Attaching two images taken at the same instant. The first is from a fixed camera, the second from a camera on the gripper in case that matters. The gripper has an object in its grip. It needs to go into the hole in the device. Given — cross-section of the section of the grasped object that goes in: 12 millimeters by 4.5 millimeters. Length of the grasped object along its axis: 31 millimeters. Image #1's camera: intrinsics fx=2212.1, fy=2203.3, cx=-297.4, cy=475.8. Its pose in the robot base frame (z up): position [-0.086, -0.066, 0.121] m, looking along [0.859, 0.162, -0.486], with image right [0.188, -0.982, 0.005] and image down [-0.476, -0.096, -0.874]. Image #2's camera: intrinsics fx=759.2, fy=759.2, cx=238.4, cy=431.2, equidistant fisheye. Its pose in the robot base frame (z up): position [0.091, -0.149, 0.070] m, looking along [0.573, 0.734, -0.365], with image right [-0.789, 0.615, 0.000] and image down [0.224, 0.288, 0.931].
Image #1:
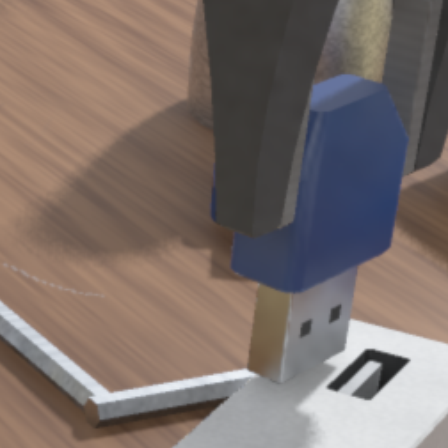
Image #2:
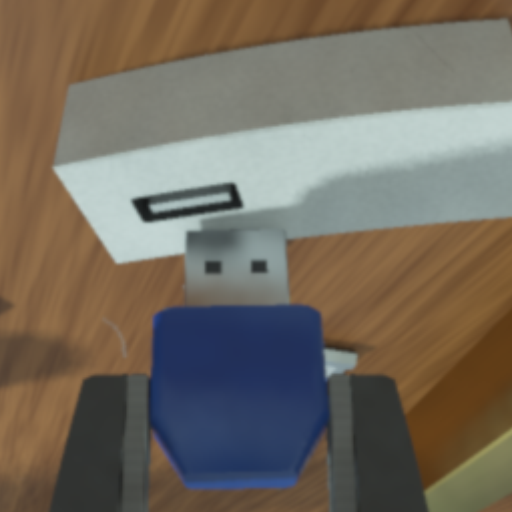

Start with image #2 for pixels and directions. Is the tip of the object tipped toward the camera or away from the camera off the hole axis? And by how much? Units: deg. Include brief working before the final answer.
Tip at (235, 239)
30 mm back along its center line: (240, 473)
If it were straight, that would be at (234, 474)
The difference has a component of 0.5 px toward the camera
At about 3.0 px/mm, that's 0.5 / 3.0 = 0.2 mm
Its rear end leans asin(0.2 / 30) = 0° that way
Answer: 0 degrees

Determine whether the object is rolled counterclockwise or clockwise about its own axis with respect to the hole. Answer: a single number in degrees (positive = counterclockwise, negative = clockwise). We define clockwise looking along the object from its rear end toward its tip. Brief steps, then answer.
Across its tip, its midline runs from (186, 240) to (284, 238)
Matched to the hole, that would run from (188, 246) to (284, 231)
So it's rolled about 13° clockwise
Answer: -13

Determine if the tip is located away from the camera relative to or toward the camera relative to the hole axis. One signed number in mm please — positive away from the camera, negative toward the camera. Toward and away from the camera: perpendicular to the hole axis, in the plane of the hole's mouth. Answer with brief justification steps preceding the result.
Image #2: tip at (235, 239), hole at (187, 203)
Image #1: tip at (296, 361), hole at (368, 373)
Let g be the gap along the axis, d the offset away from image #2's camera, and s the offset to the right in image #2
s ≈ 5.8 mm
In image #2 it looks 4.1 mm out along the axis: 0.78 g + 0.62 d - 0.03 s = 4.1
In image #1 it looks -7.7 mm across the axis (right is positive): -0.84 d - 0.54 s = -7.7
Solving: g = 1.2 mm, d = 5.4 mm
Answer: 5.4

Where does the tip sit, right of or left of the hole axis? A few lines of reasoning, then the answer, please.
Tip at (235, 239), hole at (187, 203)
Gap along the axis ≈ 1.2 mm
Pushed straight in, it lands at (235, 231)
Its miss has a component of 48.7 px right
Scale that way ≈ 8.37 px/mm
Offset = 48.7 / 8.37 = 5.8 mm
Answer: right
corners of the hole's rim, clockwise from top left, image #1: (324, 388), (367, 347), (412, 359), (370, 401)
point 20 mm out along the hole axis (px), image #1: (398, 202)
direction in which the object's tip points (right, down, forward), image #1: [0.01, 0.87, 0.50]
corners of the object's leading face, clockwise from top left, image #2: (185, 229), (285, 227), (283, 249), (187, 250)
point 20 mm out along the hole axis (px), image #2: (181, 354)
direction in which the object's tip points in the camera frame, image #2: [-0.02, -0.93, 0.37]
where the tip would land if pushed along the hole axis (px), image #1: (294, 370)

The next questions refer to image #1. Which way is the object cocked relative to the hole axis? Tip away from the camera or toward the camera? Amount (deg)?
away, 1 degree
